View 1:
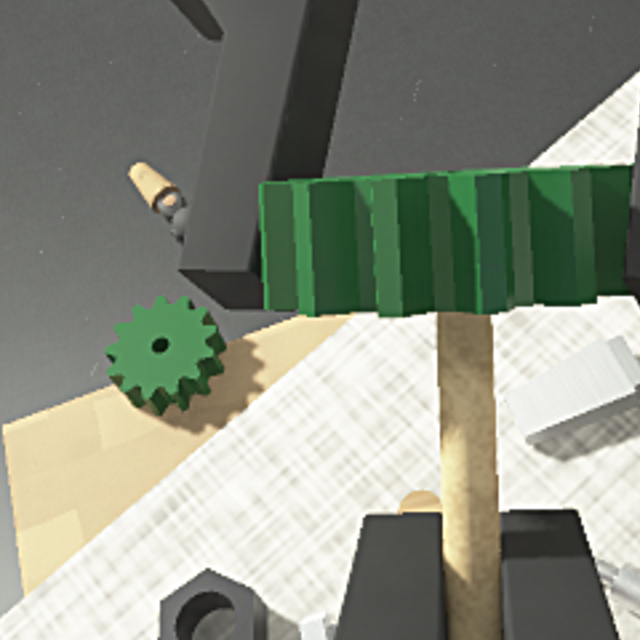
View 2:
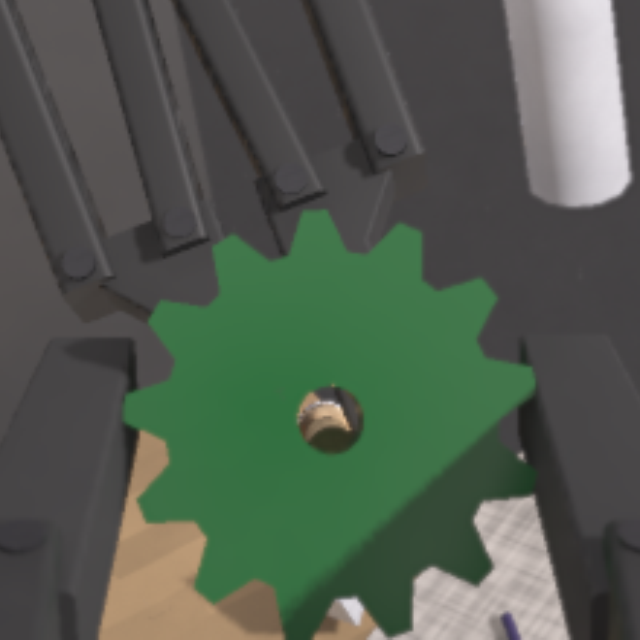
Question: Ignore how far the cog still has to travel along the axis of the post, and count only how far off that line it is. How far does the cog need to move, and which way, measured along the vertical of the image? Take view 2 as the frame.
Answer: 4.3 mm toward the bottom

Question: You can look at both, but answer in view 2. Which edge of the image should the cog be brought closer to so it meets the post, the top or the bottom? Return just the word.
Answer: bottom

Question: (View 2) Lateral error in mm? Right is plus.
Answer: -0.7 mm

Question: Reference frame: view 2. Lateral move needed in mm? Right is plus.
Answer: 0.7 mm

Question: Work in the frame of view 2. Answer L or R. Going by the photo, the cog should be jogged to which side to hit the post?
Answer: R
